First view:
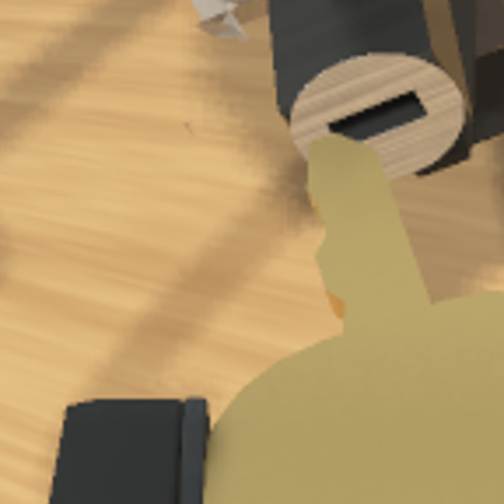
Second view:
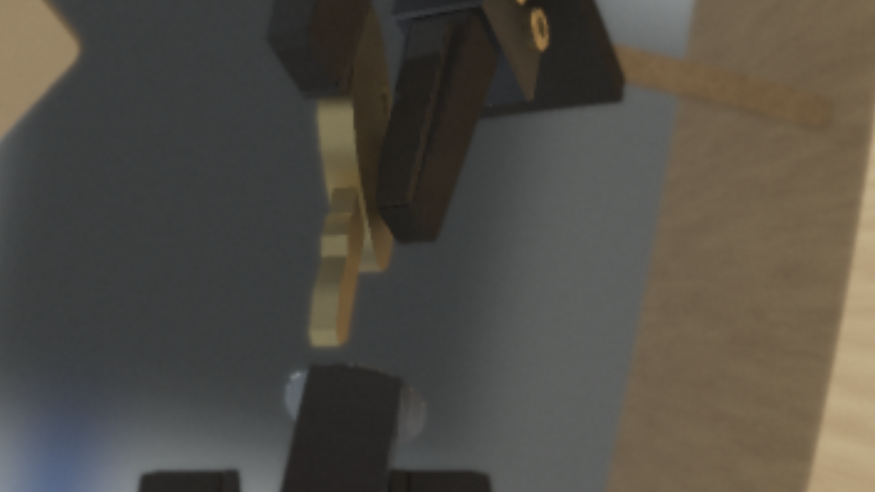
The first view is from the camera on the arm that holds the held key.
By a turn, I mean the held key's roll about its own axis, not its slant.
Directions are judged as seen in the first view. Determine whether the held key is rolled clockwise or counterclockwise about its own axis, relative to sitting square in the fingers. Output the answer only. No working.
counterclockwise
